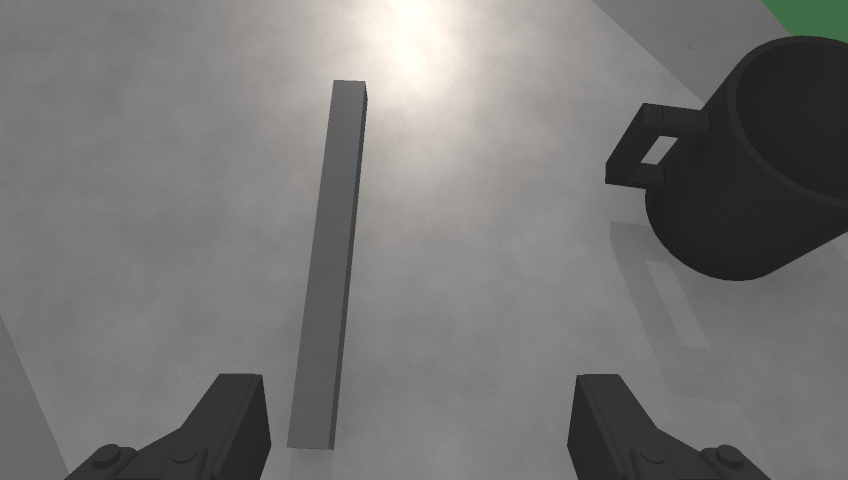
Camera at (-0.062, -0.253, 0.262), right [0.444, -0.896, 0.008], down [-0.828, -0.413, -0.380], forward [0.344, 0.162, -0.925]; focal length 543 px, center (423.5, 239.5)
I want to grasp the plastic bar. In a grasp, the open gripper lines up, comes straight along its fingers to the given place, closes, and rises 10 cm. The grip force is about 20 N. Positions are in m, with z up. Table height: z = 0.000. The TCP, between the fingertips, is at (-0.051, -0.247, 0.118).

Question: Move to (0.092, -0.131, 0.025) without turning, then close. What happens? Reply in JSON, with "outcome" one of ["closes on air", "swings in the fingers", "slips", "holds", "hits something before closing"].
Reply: {"outcome": "closes on air"}

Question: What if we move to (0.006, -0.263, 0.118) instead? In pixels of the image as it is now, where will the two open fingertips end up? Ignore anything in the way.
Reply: (424, 248) and (694, 249)

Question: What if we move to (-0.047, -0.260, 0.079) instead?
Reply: (341, 430) and (582, 430)
